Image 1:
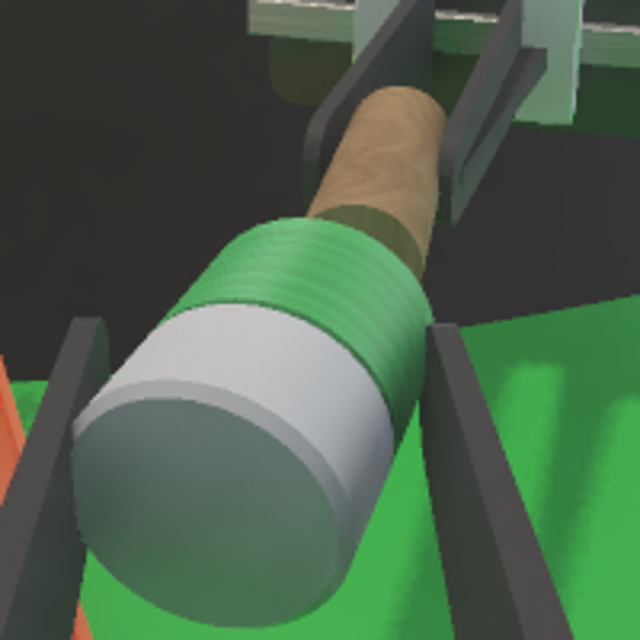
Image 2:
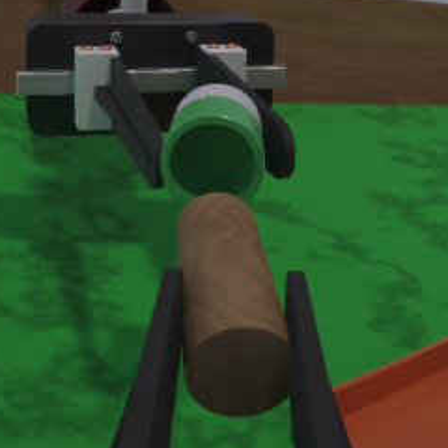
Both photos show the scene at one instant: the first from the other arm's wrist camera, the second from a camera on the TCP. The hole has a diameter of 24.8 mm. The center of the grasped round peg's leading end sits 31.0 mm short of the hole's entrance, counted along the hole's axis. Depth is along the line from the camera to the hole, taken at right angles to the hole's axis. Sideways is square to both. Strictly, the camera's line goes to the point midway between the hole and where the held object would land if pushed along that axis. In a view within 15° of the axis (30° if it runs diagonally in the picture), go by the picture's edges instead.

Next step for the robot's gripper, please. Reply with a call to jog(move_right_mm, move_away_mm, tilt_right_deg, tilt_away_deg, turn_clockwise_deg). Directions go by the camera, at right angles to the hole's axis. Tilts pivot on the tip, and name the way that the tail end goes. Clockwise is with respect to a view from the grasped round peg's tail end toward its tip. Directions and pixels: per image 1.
jog(-0.3, -6.3, 5, -3, 0)
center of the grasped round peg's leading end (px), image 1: (356, 265)
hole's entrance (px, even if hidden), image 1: (316, 327)
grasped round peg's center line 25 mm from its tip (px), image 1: (377, 202)
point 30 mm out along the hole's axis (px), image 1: (372, 233)
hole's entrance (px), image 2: (212, 165)
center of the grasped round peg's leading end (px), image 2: (216, 229)
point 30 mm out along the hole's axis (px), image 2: (207, 205)
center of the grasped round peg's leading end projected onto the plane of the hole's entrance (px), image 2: (220, 185)
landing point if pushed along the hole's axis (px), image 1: (296, 365)
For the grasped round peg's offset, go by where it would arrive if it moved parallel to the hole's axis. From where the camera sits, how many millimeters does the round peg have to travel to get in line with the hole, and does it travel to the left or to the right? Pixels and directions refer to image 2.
3 mm, to the left
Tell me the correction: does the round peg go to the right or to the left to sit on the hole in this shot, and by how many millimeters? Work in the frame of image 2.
To the left, 3 millimeters
